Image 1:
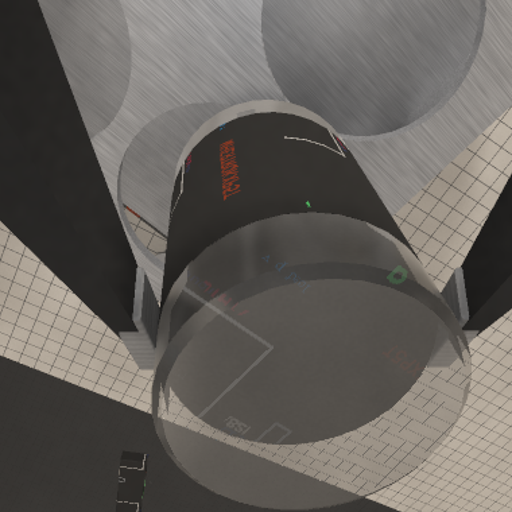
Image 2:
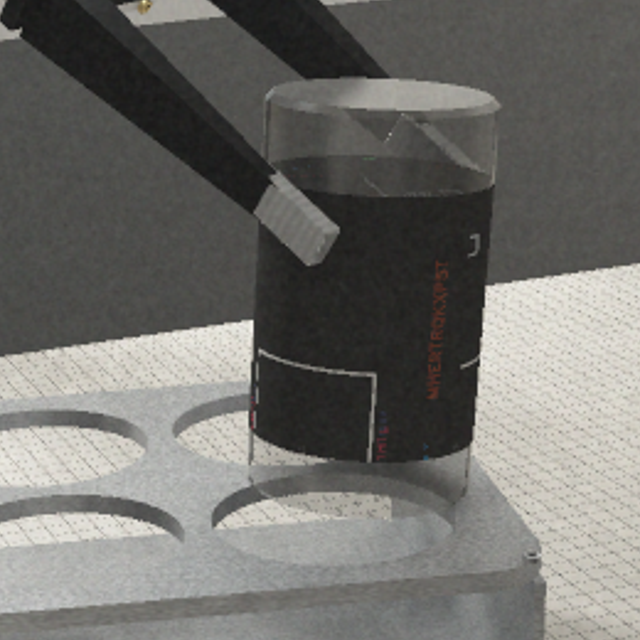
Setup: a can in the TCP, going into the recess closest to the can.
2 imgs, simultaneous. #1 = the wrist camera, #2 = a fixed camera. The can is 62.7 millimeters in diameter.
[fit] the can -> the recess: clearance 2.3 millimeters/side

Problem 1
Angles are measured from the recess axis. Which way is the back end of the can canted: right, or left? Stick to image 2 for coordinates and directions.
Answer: It's canted right.
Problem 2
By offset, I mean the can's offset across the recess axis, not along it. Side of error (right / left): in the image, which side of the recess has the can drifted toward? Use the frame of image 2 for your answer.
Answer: Right
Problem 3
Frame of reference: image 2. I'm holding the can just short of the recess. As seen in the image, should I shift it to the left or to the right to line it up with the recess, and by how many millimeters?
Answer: To the left, 6.8 mm
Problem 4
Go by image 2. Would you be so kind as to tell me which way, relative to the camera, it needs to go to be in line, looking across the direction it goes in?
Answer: Toward the camera
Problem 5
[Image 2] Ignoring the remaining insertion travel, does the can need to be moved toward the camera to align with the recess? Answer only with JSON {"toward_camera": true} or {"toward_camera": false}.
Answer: {"toward_camera": true}
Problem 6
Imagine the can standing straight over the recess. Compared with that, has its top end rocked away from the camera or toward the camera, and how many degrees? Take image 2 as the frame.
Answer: Away from the camera, 4 degrees.
